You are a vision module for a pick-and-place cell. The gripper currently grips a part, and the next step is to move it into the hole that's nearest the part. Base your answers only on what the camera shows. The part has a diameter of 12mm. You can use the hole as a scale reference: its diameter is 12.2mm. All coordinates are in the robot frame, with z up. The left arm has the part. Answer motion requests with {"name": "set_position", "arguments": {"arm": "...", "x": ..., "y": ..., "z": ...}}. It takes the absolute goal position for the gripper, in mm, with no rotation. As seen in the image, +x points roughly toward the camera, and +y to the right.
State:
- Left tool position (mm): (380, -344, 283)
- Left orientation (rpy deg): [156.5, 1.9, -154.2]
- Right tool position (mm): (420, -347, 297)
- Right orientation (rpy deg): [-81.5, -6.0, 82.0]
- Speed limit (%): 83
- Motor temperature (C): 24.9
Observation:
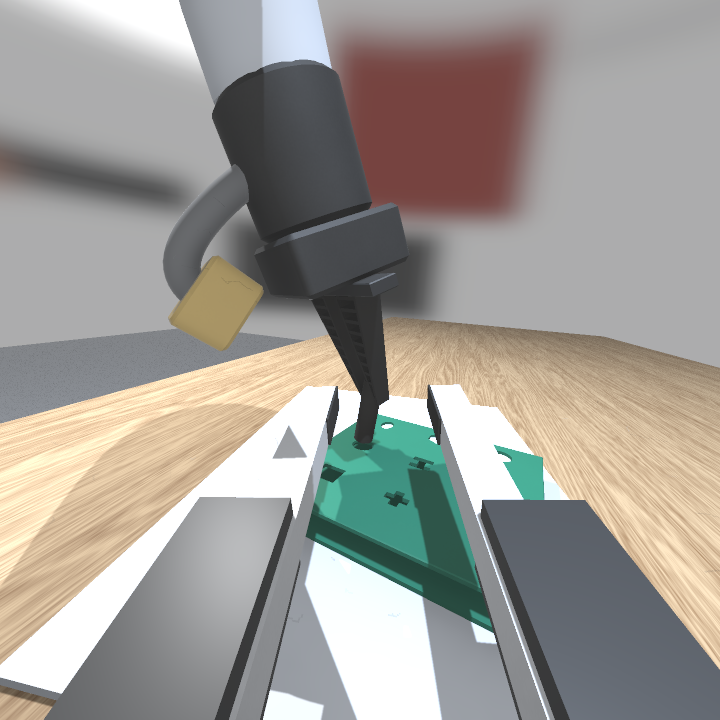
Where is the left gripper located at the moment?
(380, -344, 283)

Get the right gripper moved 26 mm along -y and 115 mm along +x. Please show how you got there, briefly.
Now at (420, -347, 297)
Move by (115, -26, 0)
x: 420 + 115 = 535
y: -347 - 26 = -373
z: 297 + 0 = 297
Final answer: {"name": "set_position", "arguments": {"arm": "right", "x": 535, "y": -373, "z": 297}}
